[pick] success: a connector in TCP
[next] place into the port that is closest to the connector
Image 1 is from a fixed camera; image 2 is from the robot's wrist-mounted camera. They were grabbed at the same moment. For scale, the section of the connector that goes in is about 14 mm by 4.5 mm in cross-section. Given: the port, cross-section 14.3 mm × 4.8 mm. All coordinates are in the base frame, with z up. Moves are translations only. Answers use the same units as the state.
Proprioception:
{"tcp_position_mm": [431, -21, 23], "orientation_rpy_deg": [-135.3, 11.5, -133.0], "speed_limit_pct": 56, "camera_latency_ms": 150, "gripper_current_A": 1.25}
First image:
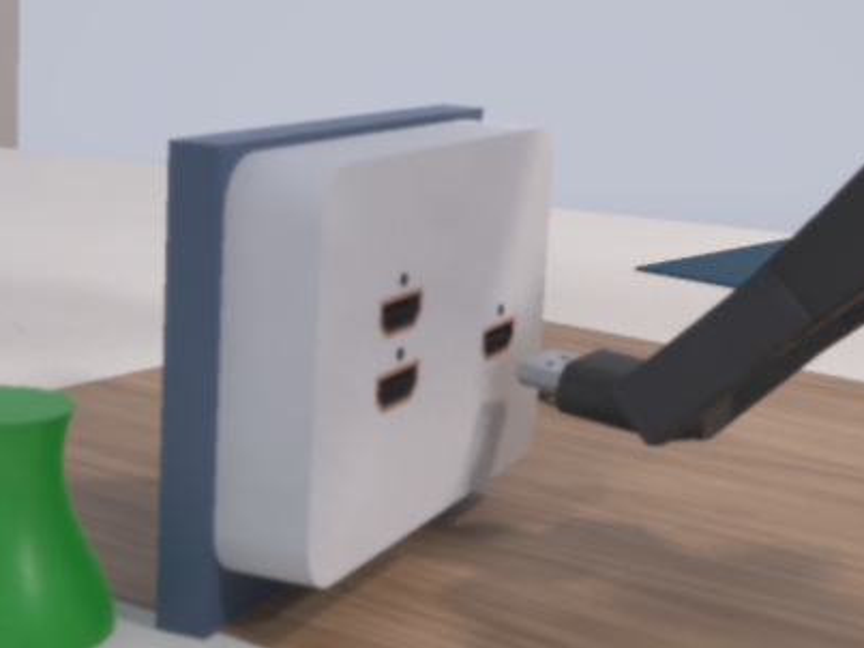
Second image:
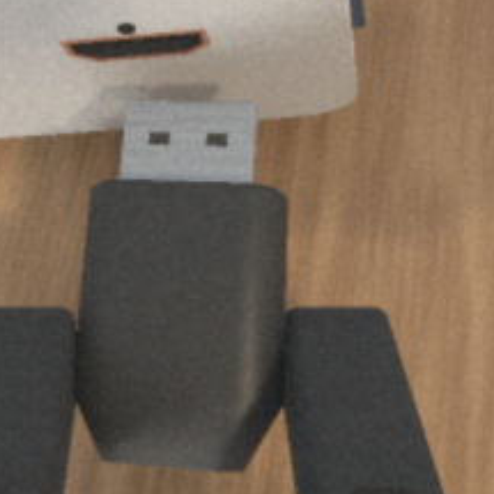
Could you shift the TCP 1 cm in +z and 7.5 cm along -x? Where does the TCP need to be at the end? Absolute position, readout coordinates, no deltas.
[356, -21, 33]

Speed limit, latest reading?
56%
